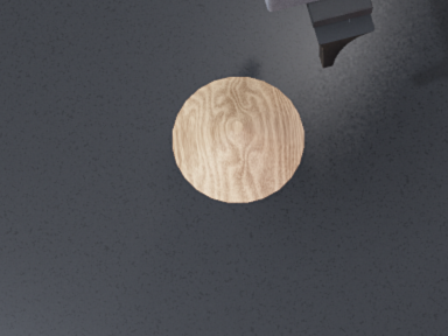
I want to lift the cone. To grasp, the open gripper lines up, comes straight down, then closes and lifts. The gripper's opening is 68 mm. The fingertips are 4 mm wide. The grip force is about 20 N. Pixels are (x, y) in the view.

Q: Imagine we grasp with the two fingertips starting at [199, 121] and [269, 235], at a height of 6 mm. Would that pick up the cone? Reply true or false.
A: false
